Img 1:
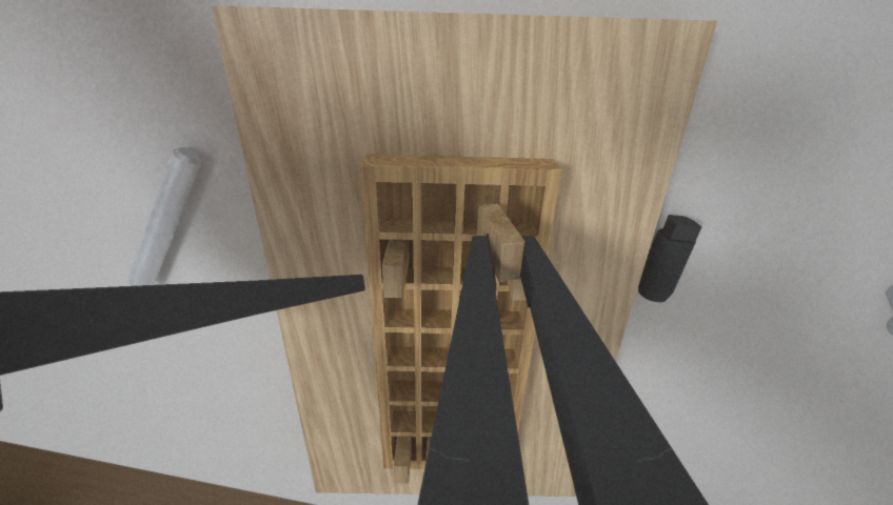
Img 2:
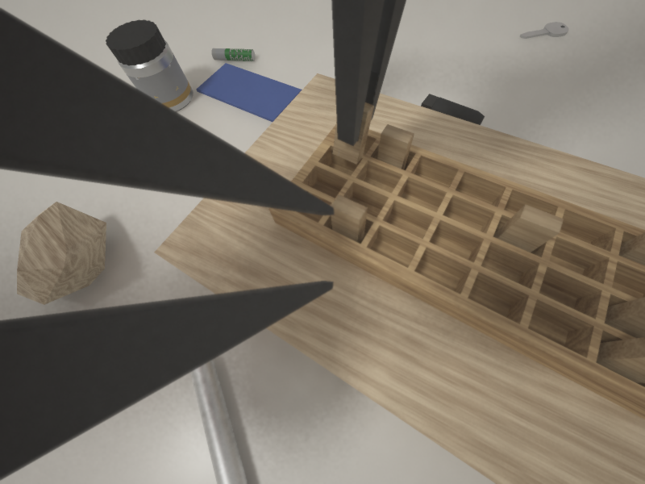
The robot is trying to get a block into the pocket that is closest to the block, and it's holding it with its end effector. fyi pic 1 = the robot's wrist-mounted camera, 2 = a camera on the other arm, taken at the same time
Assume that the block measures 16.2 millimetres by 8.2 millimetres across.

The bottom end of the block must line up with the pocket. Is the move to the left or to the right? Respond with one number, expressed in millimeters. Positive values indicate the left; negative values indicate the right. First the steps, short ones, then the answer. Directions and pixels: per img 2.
Tip at (347,155), pocket at (340,160)
Gap along the axis ≈ 3.2 mm
Pushed straight in, it lands at (347,159)
Its miss has a component of 7.1 px to the right
Scale that way ≈ 1.64 px/mm
Offset = 7.1 / 1.64 = 4.3 mm
Answer: 4.3

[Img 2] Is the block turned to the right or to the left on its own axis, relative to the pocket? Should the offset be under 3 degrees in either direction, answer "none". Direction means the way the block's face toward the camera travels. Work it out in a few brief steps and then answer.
Across its tip, its midline runs from (336,151) to (358,160)
Matched to the pocket, that would run from (336,150) to (358,160)
So it's rolled about 1° to the right
Answer: none

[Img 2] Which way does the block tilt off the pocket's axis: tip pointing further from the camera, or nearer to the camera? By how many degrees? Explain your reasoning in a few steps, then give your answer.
Tip at (347,155)
10 mm back along its center line: (350,141)
If it were straight, that would be at (347,143)
The difference has a component of 1.9 px further from the camera
At about 1.31 px/mm, that's 1.9 / 1.31 = 1.5 mm
Its tail end leans asin(1.5 / 10) = 9° that way, so its tip points nearer to the camera
Answer: 9 degrees nearer

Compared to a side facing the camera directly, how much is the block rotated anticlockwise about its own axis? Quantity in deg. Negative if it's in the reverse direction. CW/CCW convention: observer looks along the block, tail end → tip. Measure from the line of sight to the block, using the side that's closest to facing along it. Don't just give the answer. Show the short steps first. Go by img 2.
Across its tip, its midline runs from (336,151) to (358,160)
Square to the camera, that would run from (334,153) to (360,157)
So it's rolled about 21° clockwise
Answer: -21

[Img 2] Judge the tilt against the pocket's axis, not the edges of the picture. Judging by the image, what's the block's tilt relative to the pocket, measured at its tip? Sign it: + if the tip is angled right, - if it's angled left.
-8°

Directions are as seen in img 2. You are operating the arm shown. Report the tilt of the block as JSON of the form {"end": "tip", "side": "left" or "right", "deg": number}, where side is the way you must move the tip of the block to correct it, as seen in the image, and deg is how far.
{"end": "tip", "side": "right", "deg": 8}

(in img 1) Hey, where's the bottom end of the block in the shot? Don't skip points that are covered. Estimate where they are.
(486,221)

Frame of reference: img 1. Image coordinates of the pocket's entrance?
(481,210)

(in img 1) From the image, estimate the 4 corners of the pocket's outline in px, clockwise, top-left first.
(464,184), (501,185), (496,235), (462,234)

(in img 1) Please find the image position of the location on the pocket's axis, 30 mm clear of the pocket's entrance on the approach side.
(487,242)

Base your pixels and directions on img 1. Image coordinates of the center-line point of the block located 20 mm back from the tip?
(501,245)

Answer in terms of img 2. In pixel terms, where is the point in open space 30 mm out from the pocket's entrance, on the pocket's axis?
(339,119)

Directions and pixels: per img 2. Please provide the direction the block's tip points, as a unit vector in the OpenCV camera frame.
[-0.07, 0.56, 0.83]

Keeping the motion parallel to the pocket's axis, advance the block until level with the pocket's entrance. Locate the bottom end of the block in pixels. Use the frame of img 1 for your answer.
(486,218)
